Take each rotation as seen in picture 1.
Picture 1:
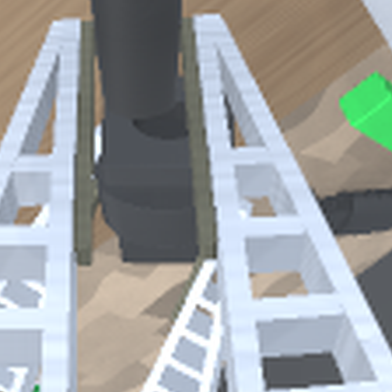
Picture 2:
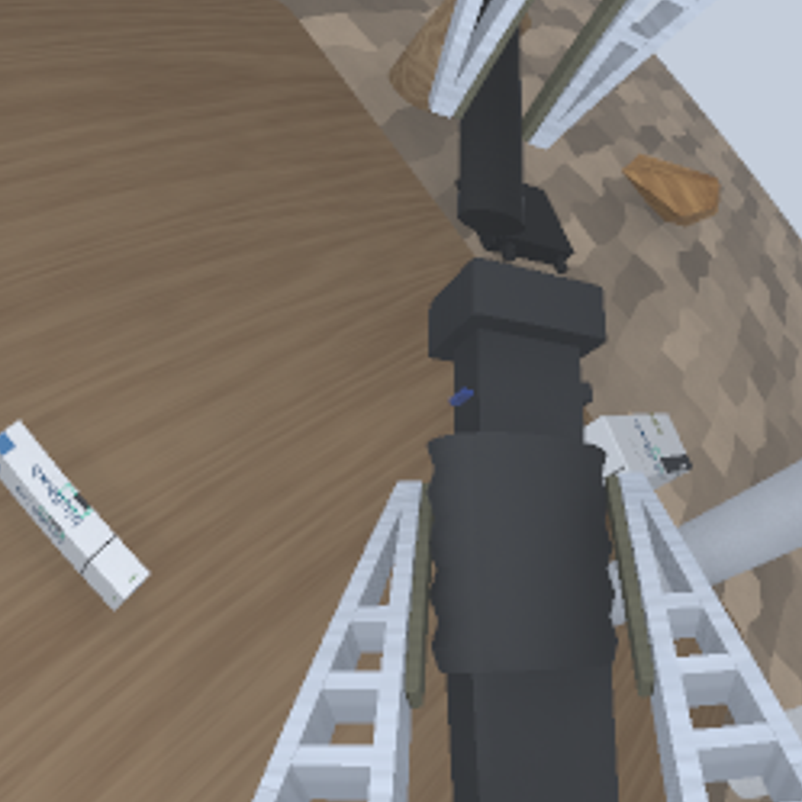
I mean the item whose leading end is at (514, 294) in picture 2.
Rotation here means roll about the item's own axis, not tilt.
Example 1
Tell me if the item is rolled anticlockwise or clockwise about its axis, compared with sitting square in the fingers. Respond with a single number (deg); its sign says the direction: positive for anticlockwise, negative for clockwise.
+29

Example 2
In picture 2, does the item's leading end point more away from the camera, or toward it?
Away

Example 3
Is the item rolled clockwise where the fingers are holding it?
No
